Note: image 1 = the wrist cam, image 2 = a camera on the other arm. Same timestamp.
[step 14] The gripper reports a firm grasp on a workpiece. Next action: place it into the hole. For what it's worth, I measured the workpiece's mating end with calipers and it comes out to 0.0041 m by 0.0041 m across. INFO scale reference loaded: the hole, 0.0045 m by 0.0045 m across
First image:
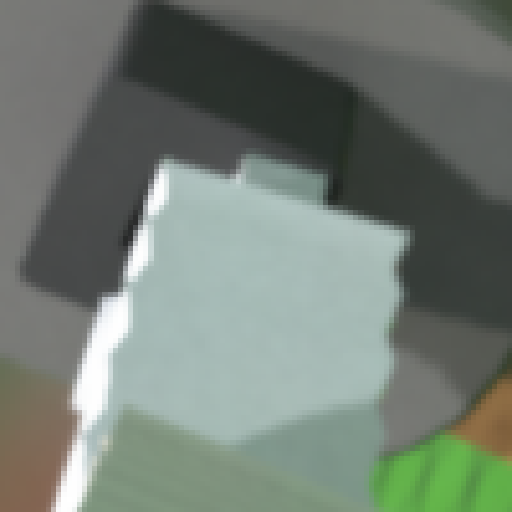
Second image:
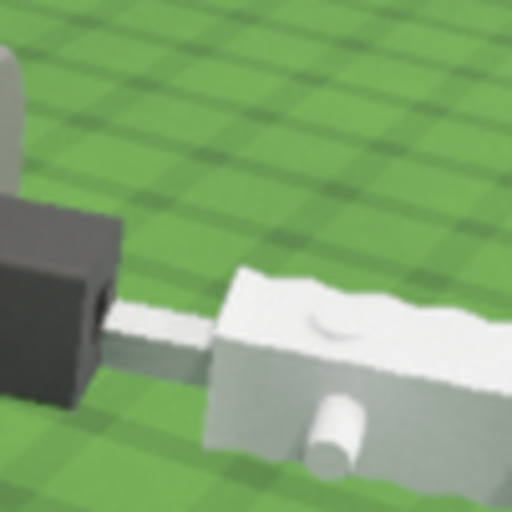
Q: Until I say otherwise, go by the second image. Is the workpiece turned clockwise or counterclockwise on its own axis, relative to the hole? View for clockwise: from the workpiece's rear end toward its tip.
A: Counterclockwise
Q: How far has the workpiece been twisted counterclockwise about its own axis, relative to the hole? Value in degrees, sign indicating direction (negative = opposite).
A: 8
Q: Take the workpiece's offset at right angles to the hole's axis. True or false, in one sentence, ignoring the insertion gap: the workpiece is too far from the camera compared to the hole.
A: True, it is too far from the camera.
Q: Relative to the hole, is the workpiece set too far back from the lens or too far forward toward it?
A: Too far back from the lens, 4.9 mm.
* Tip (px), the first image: (274, 197)
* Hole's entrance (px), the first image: (178, 226)
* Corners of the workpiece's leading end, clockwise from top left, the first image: (246, 150), (326, 175), (302, 244), (223, 220)
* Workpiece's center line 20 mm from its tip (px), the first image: (231, 400)
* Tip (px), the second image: (107, 334)
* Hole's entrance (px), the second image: (99, 313)
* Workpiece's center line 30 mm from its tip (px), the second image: (464, 406)
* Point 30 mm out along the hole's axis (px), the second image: (464, 387)
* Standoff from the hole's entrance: 0.2 mm
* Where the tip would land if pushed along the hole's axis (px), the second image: (106, 333)
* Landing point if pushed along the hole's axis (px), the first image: (275, 196)
